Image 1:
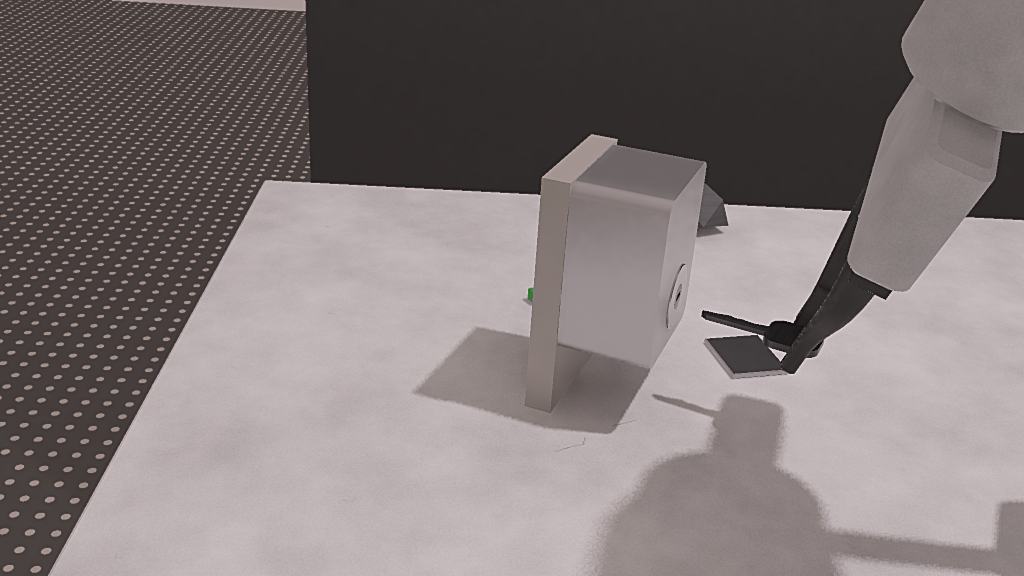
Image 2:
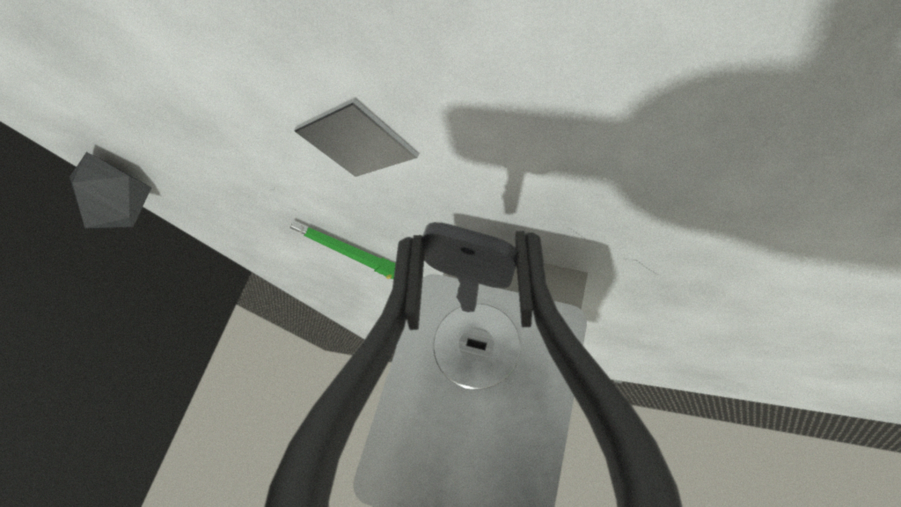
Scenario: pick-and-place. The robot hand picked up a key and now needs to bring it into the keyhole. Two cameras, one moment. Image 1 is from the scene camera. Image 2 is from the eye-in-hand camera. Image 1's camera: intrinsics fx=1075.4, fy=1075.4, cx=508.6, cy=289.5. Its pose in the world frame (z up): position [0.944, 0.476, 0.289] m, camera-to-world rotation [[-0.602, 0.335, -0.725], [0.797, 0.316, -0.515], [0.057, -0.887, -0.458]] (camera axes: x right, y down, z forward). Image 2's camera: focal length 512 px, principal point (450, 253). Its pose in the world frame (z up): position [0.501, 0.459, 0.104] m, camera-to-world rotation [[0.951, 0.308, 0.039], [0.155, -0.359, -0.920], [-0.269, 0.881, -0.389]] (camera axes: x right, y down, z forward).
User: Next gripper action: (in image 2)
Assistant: Tilt the key's tail end 4° left, pivoting on its tip. Roll it 2° counterclockwise, as seen from its tail end. Shift the key 1.7 mm right and 10.2 mm towards the camera. Then slide it straight in.
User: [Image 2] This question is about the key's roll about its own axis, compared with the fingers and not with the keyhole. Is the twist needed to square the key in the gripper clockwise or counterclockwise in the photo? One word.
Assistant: counterclockwise
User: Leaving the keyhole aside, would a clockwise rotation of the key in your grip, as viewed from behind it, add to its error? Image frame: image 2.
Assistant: Yes
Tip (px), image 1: (702, 313)
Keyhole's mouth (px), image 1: (677, 296)
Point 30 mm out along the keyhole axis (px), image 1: (740, 311)
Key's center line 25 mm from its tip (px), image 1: (753, 327)
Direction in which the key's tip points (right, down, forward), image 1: [-0.89, -0.26, 0.38]
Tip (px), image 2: (465, 308)
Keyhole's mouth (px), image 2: (476, 344)
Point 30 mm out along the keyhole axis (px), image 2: (472, 318)
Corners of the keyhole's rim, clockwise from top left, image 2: (467, 337), (487, 342), (485, 350), (465, 345)
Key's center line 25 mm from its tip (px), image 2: (467, 282)
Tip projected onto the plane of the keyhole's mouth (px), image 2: (467, 318)
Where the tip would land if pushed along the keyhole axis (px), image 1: (678, 307)
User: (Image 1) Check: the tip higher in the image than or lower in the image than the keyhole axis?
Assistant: Lower
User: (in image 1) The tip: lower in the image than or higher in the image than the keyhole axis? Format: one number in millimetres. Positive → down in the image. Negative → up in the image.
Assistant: +5.1
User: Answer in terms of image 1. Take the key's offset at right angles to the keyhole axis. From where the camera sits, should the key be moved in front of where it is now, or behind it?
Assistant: in front
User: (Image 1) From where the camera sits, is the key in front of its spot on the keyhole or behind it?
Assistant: behind
